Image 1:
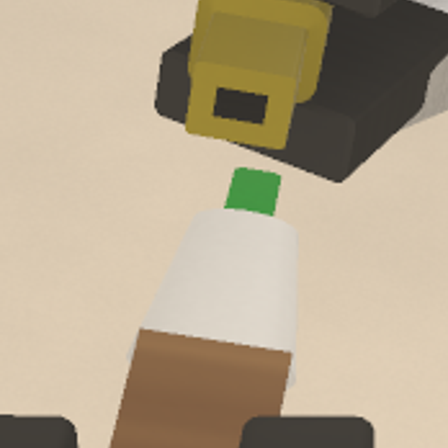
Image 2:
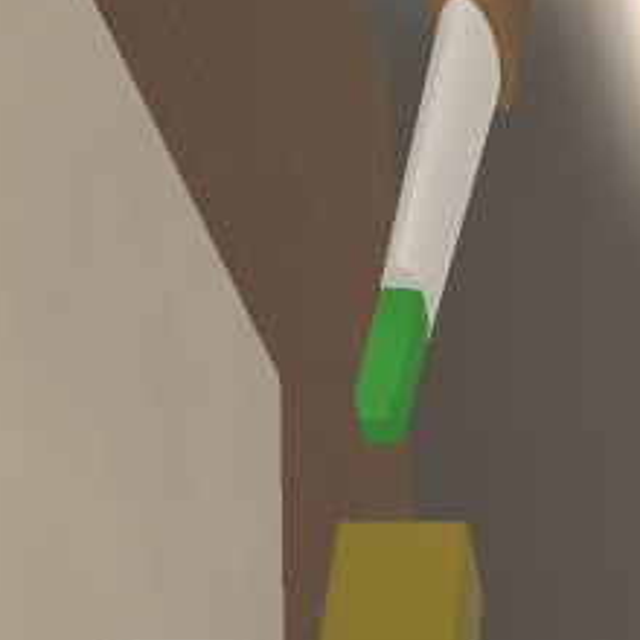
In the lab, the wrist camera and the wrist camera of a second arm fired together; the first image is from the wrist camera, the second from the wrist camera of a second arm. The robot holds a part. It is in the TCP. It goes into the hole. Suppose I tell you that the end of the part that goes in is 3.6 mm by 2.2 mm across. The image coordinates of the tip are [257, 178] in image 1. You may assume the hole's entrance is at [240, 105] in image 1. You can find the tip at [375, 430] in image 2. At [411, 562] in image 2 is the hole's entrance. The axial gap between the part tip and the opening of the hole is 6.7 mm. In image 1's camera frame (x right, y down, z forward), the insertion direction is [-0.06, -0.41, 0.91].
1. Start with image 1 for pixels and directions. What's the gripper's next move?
Swing the part's back end 5° away from the viewer, pivoting on its tip. Shift the part 2.8 mm to the left and 2.2 mm toward the viewer. Then guide it straight in.
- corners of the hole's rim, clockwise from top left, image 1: [217, 86], [268, 95], [263, 125], [212, 116]
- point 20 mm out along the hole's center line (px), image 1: [202, 236]
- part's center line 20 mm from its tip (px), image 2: [444, 158]
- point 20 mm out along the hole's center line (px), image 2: [449, 272]
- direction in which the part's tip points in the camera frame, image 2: [-0.08, 0.77, -0.63]
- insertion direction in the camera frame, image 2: [0.01, 0.77, -0.64]
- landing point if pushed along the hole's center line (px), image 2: [359, 537]
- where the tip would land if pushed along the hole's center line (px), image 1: [267, 137]

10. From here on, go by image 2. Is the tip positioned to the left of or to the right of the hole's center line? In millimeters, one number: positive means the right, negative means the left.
-2.9

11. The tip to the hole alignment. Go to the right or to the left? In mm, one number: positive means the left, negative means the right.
-2.9
